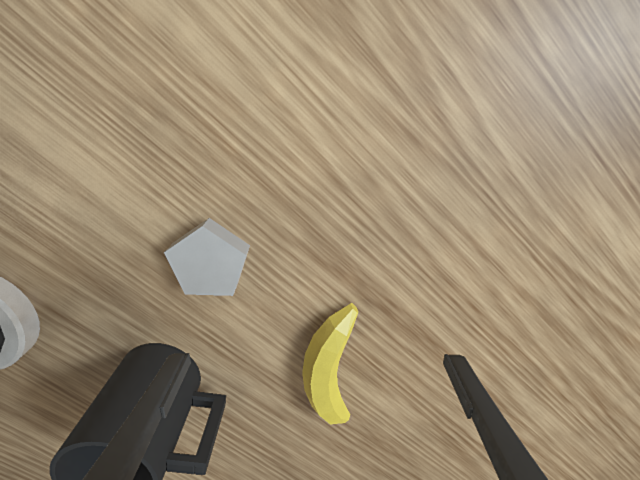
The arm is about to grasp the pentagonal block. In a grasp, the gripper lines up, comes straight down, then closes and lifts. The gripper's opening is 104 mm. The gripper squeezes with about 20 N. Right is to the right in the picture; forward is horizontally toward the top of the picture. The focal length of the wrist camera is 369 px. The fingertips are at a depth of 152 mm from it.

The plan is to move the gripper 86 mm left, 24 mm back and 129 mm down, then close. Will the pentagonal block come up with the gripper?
Yes.

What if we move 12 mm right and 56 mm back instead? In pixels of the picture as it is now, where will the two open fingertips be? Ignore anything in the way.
(231, 452) and (452, 452)

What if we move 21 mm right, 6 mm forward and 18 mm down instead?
(247, 320) and (478, 321)
